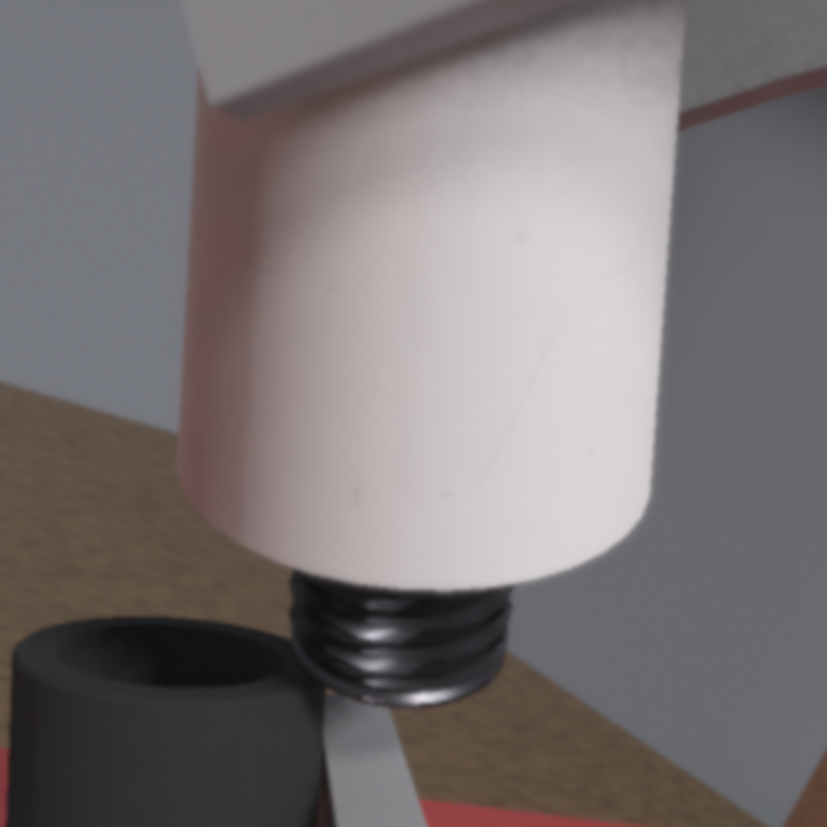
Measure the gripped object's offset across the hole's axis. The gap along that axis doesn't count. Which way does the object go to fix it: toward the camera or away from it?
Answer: Away from the camera, 3.3 mm.

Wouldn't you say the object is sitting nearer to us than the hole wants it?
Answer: Yes

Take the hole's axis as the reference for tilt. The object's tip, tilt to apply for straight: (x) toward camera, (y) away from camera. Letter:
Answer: x

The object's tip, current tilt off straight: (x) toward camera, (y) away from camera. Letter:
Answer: y

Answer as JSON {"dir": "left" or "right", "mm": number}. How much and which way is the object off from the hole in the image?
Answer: {"dir": "right", "mm": 16.7}

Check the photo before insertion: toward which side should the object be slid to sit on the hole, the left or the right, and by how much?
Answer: The left, 16.7 mm

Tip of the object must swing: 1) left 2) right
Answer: 1
